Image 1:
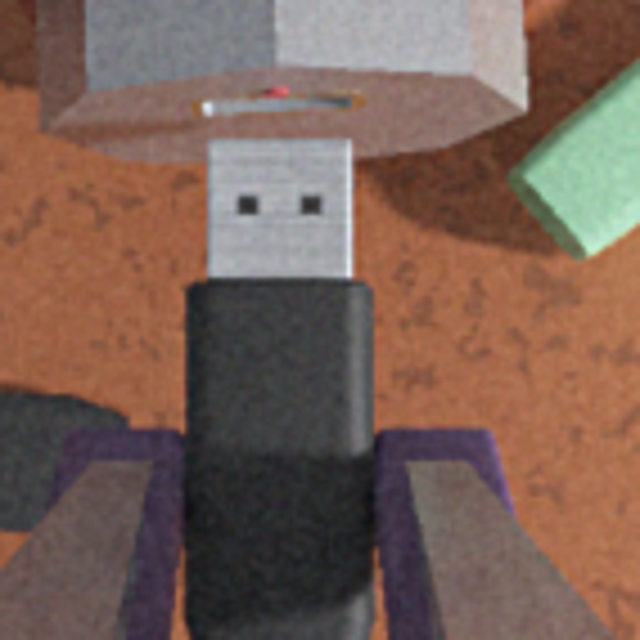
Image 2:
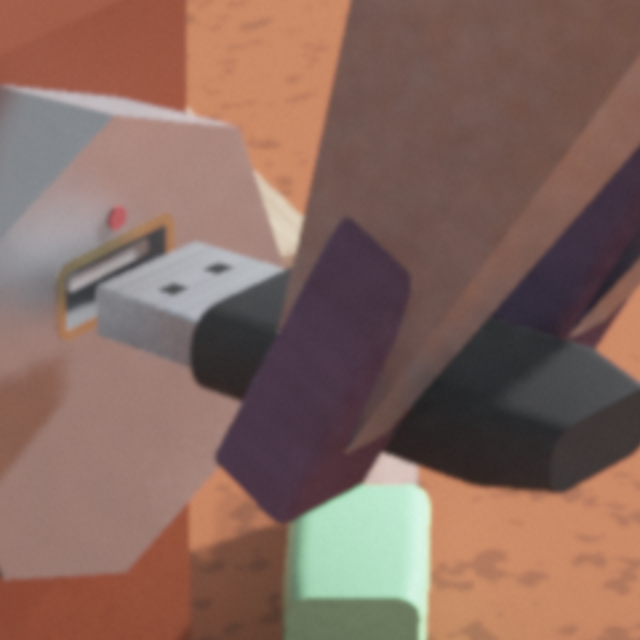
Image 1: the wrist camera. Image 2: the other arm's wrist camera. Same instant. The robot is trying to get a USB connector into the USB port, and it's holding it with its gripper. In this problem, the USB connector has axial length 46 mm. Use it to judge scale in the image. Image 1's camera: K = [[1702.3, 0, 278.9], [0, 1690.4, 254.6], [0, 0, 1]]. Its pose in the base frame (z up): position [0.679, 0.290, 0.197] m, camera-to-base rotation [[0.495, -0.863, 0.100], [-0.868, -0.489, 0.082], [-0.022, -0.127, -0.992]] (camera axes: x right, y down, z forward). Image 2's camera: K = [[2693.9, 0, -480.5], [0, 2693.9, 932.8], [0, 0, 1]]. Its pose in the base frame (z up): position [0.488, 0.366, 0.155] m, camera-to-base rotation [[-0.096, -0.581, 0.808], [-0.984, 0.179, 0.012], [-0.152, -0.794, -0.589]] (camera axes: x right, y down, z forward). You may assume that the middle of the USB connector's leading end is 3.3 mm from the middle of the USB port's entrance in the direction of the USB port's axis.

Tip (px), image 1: (279, 142)
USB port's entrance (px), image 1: (277, 104)
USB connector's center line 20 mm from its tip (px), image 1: (279, 378)
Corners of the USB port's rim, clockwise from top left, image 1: (201, 101), (353, 94), (351, 107), (205, 114)
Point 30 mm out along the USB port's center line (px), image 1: (292, 459)
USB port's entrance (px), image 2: (116, 276)
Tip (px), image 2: (145, 287)
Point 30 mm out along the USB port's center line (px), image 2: (405, 364)
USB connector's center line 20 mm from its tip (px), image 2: (329, 348)
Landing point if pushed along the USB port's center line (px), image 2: (116, 278)
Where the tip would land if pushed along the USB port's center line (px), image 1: (277, 105)

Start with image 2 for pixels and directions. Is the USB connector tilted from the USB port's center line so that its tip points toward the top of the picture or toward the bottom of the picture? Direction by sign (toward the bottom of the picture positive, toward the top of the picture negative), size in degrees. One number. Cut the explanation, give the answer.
-1

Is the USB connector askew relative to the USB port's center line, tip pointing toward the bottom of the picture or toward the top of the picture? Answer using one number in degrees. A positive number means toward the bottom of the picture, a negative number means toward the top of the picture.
-1

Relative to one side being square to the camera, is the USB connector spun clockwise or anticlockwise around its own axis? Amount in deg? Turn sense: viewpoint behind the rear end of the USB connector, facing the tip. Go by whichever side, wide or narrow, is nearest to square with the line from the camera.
31° anticlockwise

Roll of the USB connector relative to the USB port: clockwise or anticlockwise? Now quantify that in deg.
1° clockwise

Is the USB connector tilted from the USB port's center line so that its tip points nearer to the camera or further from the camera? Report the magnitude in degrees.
2° further

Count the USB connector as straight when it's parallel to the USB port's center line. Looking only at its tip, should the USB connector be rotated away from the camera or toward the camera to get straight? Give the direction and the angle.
Toward the camera, 2°

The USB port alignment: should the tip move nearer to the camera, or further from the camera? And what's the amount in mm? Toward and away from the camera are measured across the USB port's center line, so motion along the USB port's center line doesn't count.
0 mm

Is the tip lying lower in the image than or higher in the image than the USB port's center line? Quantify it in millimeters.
0 mm

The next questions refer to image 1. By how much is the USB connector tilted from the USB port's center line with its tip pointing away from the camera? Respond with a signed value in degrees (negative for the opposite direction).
0
